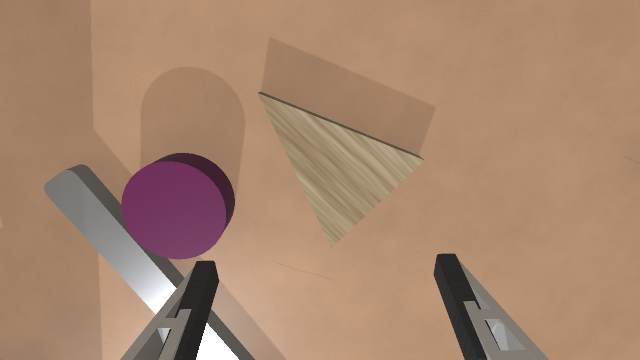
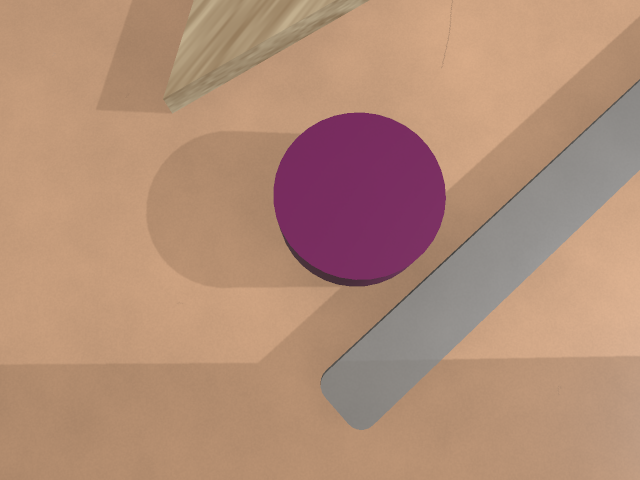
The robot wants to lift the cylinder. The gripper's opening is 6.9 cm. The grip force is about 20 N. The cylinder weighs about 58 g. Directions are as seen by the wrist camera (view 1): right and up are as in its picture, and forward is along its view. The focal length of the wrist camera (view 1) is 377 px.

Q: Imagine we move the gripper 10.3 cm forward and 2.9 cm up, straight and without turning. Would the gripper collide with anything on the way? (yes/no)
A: yes

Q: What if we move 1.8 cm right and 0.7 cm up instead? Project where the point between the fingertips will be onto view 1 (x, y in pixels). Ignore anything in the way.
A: [383, 246]

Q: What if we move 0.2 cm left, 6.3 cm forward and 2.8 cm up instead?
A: [319, 179]

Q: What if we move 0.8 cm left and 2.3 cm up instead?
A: [299, 194]
